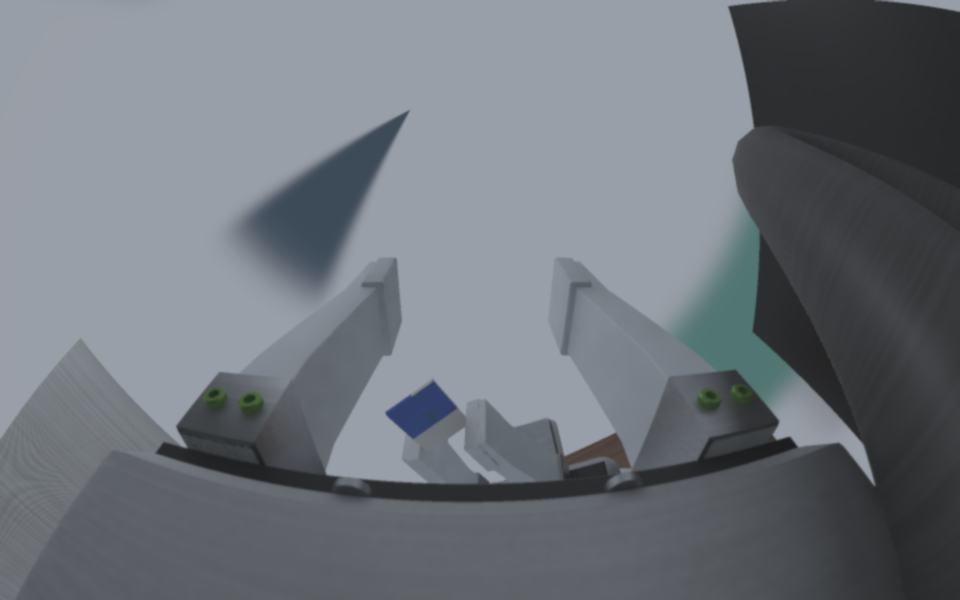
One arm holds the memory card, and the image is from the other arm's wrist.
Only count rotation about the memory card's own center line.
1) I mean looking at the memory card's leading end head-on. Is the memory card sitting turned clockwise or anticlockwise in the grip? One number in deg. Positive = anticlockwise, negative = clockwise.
27.1
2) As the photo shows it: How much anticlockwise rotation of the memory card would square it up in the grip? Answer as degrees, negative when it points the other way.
-27.1
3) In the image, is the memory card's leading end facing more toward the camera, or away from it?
toward
